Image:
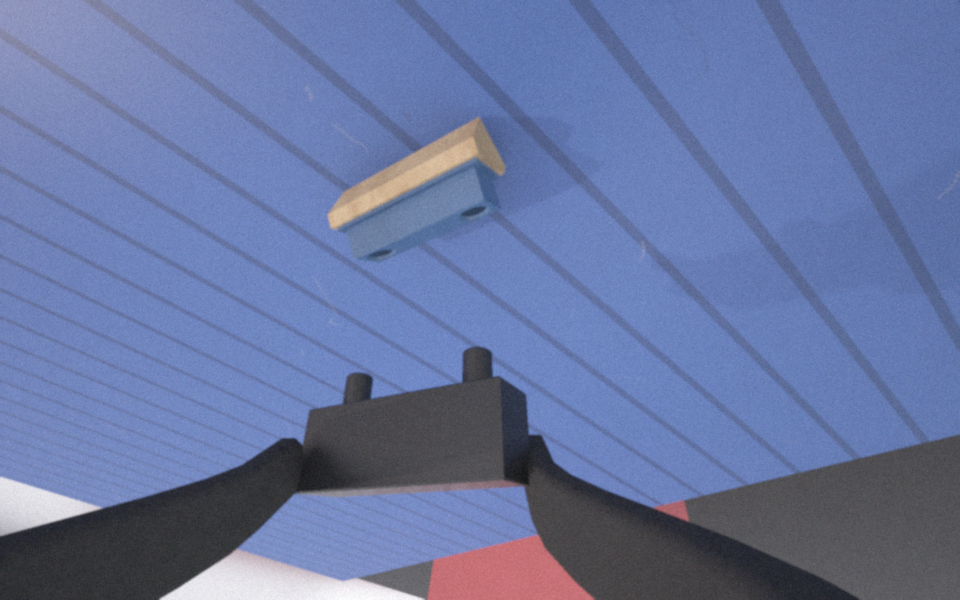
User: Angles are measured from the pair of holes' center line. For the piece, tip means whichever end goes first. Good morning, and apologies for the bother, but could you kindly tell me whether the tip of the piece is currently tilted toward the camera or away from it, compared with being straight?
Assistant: Away

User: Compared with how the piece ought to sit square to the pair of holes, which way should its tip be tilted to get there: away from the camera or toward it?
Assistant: Toward it

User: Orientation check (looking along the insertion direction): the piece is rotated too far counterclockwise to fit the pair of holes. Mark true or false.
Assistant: False

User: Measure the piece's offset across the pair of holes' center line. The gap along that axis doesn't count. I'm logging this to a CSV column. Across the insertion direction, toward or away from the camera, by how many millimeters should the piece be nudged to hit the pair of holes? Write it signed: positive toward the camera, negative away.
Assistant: -18.8

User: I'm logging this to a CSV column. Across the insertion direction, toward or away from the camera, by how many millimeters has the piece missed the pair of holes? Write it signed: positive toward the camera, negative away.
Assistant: 18.8

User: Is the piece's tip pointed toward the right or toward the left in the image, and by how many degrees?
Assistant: Toward the right, 16°

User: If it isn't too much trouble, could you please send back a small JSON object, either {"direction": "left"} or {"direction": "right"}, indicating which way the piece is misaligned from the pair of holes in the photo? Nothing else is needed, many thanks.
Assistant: {"direction": "left"}

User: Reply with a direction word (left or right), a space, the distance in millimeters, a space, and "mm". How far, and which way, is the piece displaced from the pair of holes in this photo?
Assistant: left 12.3 mm

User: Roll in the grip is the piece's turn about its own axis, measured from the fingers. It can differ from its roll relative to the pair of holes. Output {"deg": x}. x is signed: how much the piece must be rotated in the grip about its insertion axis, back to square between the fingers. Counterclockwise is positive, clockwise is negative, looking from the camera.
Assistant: {"deg": -27}

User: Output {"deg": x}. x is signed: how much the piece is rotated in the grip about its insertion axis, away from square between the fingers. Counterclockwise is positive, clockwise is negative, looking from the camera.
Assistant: {"deg": 27}

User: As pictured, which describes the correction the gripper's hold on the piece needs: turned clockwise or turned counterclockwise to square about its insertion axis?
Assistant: It needs to be turned clockwise.
